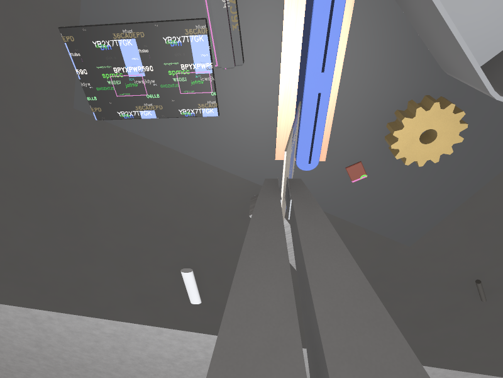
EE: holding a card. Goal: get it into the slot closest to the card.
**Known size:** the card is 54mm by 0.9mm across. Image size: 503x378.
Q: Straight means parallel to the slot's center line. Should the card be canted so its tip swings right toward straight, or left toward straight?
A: Left
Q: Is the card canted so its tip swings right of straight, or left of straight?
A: Right
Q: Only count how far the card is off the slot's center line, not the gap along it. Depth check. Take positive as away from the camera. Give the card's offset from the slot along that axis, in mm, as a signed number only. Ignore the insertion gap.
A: +1
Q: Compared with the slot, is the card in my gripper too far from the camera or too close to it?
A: It's too far from the camera.
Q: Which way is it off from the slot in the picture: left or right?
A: Left
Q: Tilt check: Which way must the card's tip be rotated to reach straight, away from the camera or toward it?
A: The tip must be rotated 8° toward the camera.
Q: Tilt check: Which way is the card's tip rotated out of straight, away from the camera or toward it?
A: The tip is rotated 8° away from the camera.
